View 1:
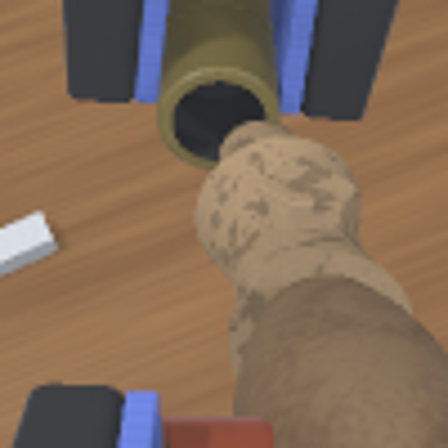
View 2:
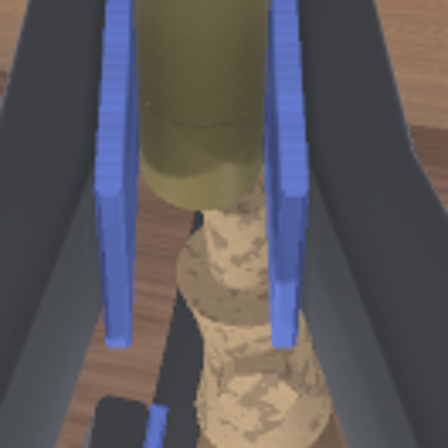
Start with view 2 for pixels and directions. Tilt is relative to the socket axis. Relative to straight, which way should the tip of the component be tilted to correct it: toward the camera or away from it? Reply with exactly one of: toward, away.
toward

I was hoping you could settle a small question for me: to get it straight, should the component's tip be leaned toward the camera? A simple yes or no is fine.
Yes

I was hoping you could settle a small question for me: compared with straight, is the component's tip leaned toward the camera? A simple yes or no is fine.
No

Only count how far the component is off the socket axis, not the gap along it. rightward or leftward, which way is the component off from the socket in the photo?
rightward

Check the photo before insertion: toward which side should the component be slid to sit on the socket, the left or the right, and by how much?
The left, 3.7 mm

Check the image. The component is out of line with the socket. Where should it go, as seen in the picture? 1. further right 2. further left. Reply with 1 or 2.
2

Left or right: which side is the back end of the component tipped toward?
Right
